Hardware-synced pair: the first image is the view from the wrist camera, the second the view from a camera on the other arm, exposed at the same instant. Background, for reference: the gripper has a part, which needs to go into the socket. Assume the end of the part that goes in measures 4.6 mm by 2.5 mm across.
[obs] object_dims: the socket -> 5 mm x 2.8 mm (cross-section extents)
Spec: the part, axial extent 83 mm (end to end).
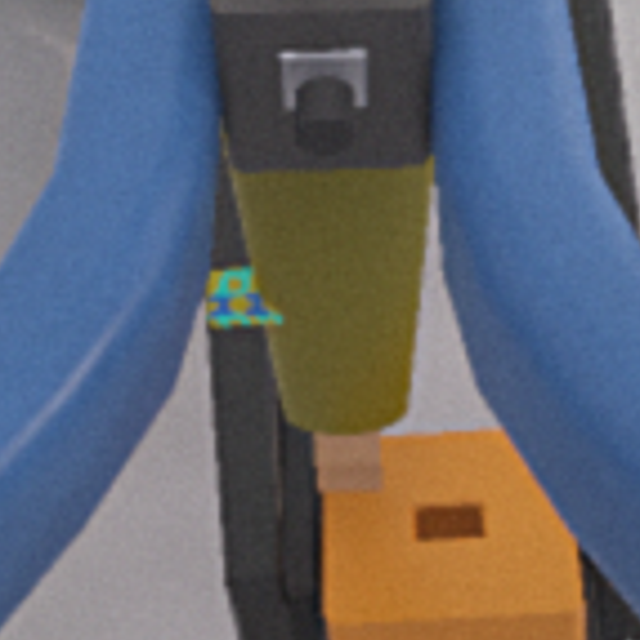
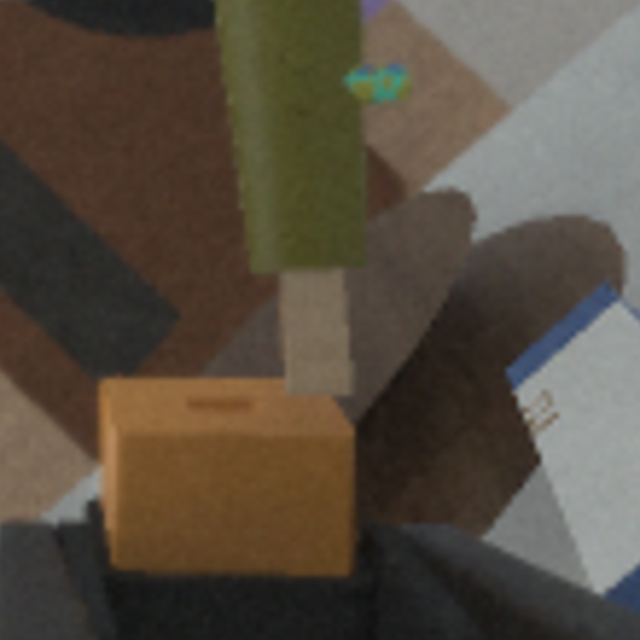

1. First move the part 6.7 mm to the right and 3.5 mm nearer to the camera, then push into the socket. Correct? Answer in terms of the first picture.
No. Tilt the part's rear end 3° to the left and 9° further from the camera, pivoting on its tip. Then make that move, and slide it straight in.
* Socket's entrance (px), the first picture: (448, 520)
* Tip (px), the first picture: (350, 476)
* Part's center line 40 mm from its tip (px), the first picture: (330, 137)
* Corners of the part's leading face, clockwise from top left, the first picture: (318, 461), (381, 459), (382, 491), (318, 492)
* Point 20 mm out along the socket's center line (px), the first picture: (428, 332)
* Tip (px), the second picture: (319, 394)
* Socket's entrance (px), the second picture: (222, 404)
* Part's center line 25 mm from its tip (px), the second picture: (293, 68)
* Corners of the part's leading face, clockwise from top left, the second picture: (286, 393), (347, 390), (353, 394), (291, 397)
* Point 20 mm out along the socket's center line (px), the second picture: (224, 150)
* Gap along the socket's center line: 1.8 mm
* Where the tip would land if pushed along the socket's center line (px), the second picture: (319, 416)
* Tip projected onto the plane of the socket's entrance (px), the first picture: (352, 491)
